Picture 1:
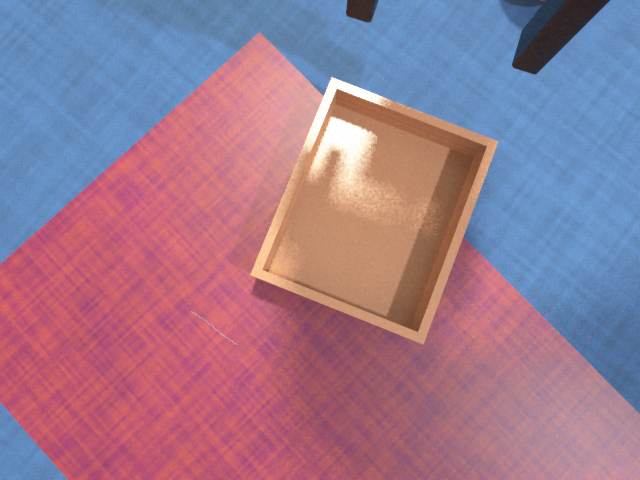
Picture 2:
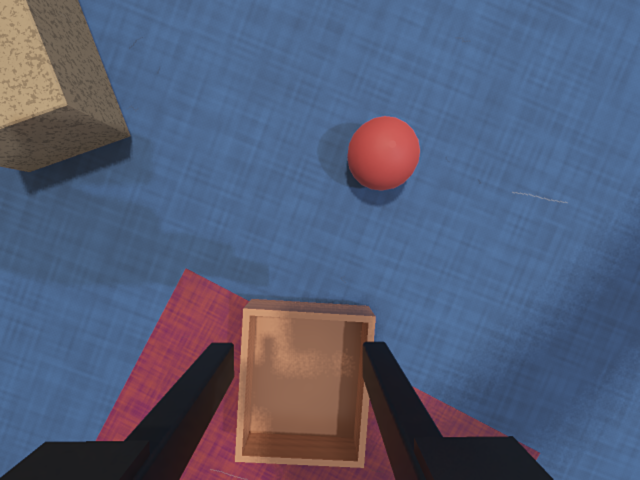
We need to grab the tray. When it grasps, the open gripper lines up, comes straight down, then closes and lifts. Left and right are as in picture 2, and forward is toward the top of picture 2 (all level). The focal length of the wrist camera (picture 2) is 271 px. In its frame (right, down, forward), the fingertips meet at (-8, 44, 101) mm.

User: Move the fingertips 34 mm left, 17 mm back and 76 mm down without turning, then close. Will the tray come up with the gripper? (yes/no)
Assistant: yes
